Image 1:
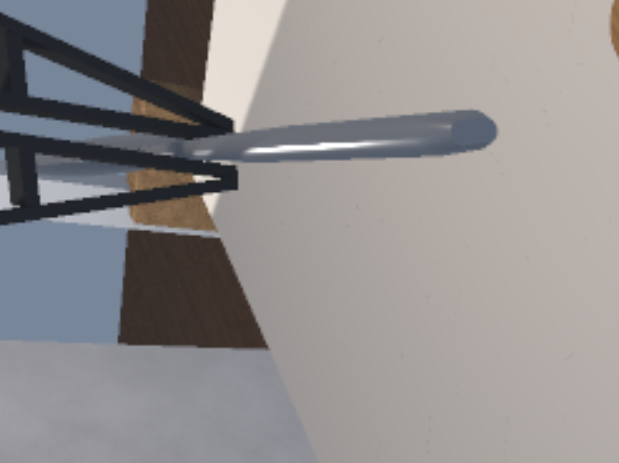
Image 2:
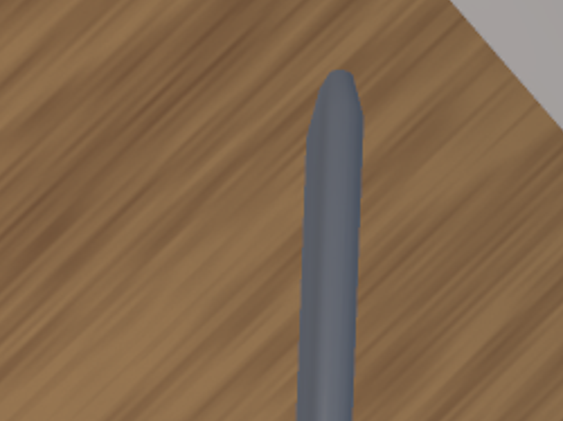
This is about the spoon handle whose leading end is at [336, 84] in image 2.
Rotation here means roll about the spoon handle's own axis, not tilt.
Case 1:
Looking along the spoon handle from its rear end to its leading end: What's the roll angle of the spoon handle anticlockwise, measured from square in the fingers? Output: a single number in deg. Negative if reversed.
-16.9

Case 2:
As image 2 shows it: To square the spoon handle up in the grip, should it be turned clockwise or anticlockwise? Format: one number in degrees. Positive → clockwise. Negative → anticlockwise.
-16.9

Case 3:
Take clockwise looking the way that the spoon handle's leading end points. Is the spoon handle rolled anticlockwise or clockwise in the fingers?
Clockwise

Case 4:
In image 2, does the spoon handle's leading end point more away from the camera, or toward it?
Away

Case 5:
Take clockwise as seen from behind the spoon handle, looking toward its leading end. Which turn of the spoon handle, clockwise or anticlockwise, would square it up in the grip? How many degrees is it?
Anticlockwise, 16.9°
